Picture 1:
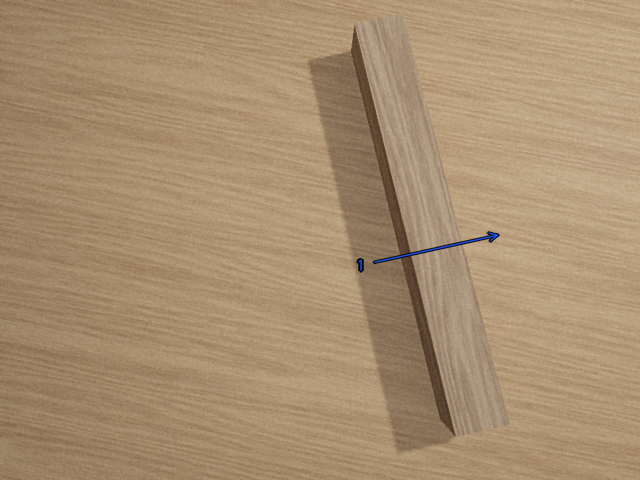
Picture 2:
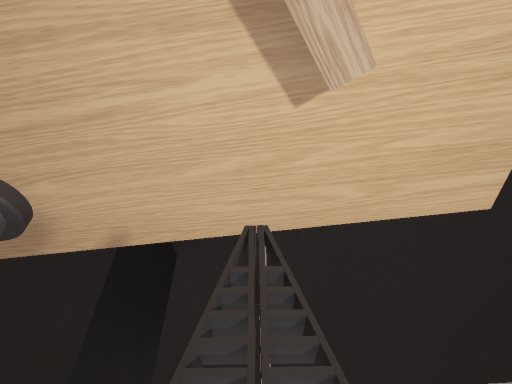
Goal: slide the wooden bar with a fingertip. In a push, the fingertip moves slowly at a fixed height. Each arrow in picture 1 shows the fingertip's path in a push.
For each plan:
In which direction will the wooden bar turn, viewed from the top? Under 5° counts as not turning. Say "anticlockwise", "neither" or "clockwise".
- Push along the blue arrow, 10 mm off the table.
anticlockwise
